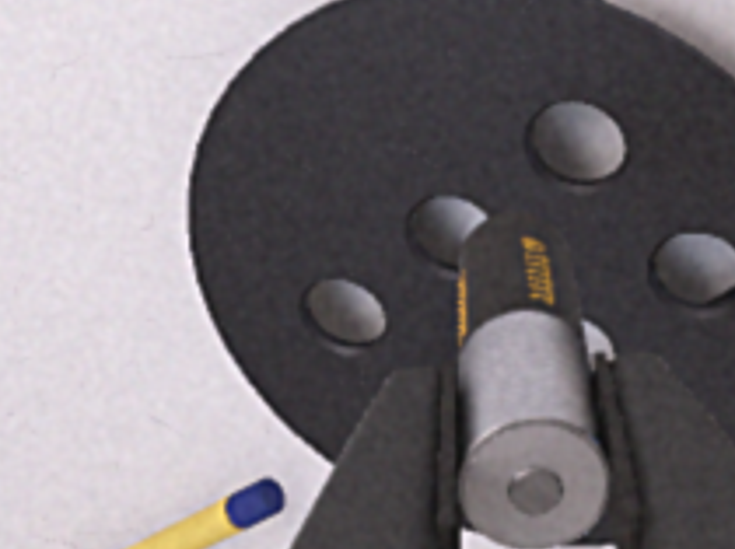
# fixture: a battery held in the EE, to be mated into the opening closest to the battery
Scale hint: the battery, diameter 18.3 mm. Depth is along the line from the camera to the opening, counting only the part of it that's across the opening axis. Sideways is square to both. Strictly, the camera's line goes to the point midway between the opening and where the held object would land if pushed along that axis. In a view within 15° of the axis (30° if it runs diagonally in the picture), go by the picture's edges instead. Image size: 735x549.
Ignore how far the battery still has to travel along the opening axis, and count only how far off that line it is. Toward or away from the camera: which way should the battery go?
Away from the camera

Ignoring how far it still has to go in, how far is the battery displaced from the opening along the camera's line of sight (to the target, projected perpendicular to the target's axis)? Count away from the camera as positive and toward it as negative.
-5.3 mm

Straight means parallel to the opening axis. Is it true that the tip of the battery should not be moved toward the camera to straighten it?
No

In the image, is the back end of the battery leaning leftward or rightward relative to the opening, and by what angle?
Rightward, 12°

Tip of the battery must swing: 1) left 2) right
2
